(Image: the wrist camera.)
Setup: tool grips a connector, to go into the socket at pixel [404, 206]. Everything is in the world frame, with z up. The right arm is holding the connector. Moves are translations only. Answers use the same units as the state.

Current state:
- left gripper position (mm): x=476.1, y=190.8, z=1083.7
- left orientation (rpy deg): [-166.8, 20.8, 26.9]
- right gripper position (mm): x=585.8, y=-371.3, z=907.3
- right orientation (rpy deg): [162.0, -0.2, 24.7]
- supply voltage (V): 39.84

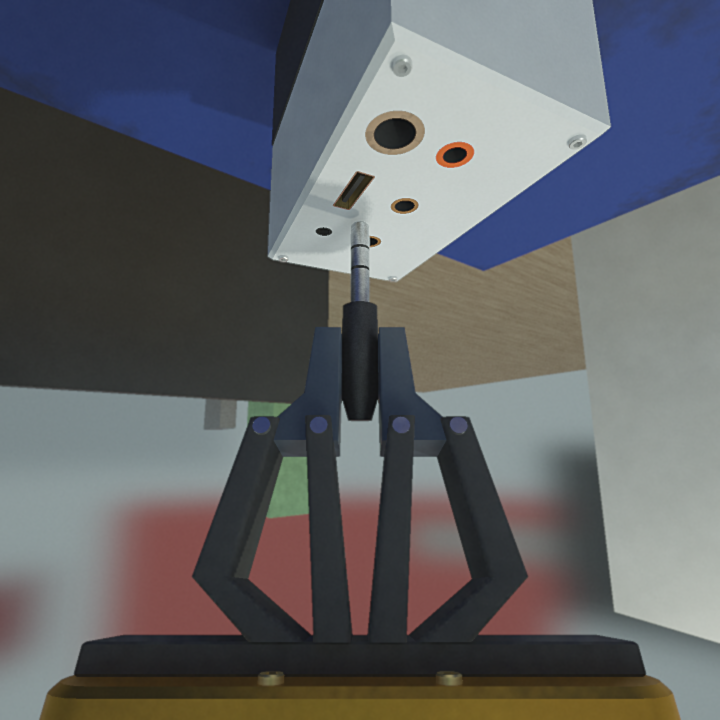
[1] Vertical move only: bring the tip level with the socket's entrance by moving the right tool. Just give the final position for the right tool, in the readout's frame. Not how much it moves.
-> x=585.8, y=-371.3, z=904.3
